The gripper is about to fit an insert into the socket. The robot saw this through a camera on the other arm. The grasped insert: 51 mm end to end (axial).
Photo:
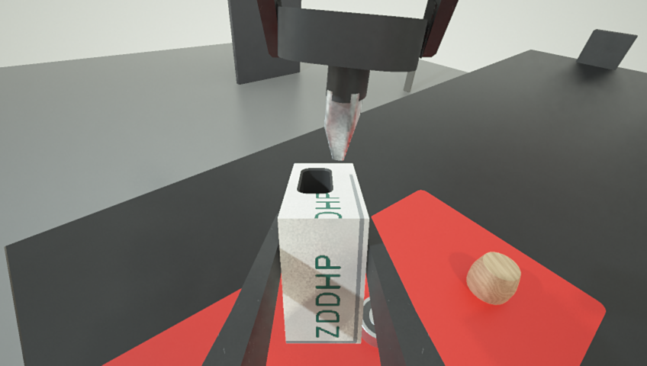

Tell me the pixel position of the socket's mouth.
(315, 179)
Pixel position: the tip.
(339, 154)
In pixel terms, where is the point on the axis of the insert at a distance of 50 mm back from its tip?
(355, 17)
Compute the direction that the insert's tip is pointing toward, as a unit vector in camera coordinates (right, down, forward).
[-0.08, 0.86, 0.50]
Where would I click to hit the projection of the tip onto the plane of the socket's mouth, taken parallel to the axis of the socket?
(339, 180)
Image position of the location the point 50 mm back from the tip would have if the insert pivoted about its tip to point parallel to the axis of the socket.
(342, 18)
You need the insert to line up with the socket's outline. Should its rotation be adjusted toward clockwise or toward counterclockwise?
It should be adjusted toward counterclockwise.
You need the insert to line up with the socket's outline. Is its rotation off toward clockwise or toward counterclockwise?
It's off toward clockwise.
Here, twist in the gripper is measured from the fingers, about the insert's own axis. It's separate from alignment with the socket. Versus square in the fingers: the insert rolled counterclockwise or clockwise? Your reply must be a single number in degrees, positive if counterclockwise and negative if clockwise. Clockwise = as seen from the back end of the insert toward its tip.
-12
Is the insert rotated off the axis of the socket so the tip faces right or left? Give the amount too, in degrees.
Left, 4 deg
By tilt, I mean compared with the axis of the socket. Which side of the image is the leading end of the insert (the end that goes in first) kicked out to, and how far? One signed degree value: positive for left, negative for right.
4°
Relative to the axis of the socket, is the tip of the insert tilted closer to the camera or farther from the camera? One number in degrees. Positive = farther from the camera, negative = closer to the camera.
8
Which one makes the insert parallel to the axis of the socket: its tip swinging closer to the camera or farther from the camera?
Closer
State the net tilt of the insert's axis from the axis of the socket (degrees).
9 deg
